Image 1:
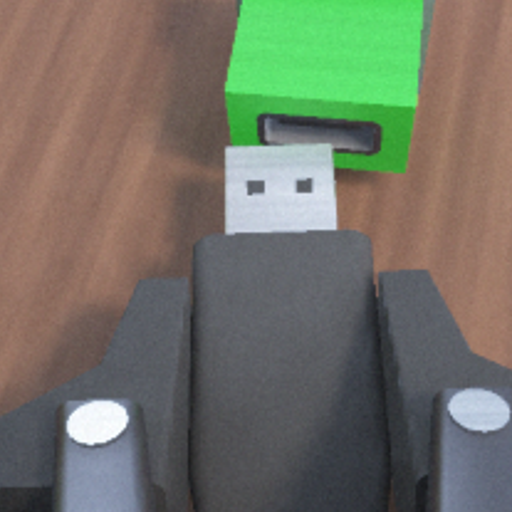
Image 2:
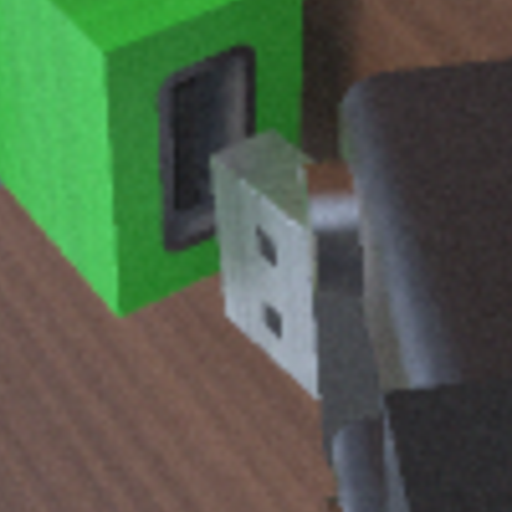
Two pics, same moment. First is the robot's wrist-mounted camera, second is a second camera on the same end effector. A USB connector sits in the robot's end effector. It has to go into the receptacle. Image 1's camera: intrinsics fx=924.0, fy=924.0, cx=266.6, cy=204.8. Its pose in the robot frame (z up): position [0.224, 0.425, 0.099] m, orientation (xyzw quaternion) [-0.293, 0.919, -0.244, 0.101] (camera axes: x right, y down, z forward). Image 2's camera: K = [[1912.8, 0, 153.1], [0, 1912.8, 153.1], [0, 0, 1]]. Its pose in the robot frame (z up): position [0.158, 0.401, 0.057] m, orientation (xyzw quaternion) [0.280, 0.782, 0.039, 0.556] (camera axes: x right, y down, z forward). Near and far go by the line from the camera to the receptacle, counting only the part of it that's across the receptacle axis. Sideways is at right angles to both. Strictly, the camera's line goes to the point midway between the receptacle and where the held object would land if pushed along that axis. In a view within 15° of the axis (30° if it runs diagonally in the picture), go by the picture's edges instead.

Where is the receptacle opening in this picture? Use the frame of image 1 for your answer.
(319, 134)

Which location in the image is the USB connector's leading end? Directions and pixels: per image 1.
(278, 154)

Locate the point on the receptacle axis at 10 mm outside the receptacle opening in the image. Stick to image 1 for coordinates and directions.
(309, 209)

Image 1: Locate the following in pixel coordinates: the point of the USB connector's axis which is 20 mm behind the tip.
(284, 316)

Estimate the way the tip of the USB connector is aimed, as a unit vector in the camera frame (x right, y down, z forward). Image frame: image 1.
[-0.02, -0.86, 0.52]

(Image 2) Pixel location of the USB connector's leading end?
(247, 223)

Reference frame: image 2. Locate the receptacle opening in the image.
(208, 151)

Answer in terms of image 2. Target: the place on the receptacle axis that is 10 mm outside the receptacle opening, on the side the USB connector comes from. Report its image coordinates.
(307, 251)

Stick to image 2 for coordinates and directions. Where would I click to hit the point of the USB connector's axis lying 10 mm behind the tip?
(346, 306)

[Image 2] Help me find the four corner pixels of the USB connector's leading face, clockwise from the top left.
(207, 153), (272, 125), (285, 288), (224, 316)

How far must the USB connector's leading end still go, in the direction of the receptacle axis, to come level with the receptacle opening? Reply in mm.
3 mm

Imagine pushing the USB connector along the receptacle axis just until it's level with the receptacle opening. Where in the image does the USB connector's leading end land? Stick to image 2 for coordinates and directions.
(224, 198)

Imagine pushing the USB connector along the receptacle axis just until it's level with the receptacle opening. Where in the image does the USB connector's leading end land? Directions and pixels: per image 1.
(281, 136)

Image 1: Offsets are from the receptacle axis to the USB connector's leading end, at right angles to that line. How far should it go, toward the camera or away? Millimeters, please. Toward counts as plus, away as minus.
+1 mm

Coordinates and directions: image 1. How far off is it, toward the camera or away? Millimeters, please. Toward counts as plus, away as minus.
-1 mm

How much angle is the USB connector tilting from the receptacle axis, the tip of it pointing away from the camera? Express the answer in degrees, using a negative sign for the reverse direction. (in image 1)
1

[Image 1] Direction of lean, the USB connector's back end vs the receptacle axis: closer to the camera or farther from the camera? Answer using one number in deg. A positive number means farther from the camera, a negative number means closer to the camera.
-1

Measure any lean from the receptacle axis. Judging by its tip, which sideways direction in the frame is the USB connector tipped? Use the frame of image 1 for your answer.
Left

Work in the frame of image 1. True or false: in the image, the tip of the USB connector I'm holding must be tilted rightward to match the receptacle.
True
